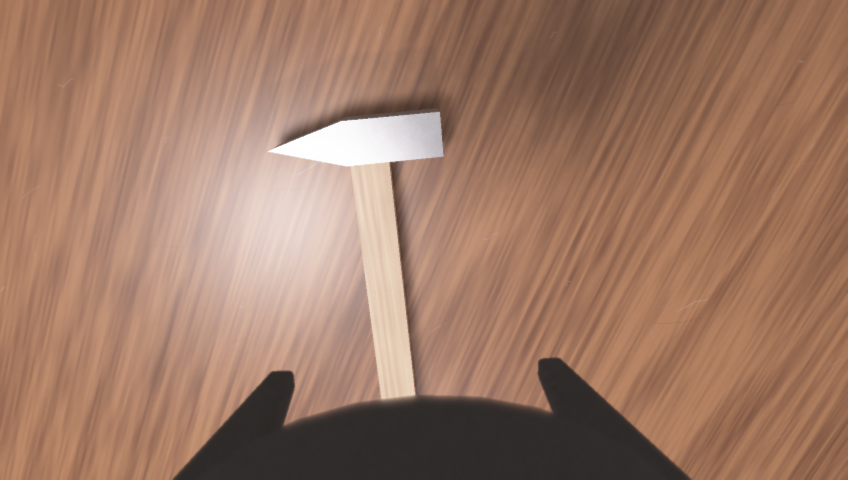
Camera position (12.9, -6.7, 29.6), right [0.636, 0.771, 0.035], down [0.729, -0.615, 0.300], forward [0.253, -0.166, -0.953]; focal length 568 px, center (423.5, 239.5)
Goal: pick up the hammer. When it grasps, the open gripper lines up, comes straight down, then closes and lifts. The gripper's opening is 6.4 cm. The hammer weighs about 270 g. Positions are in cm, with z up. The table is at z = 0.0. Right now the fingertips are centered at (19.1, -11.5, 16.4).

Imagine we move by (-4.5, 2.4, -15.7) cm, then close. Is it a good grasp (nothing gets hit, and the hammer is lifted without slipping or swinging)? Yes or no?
No

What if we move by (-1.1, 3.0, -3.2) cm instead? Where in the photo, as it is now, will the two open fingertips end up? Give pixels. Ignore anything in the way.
(363, 242) and (574, 233)

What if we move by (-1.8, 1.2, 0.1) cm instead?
(280, 305) and (536, 294)
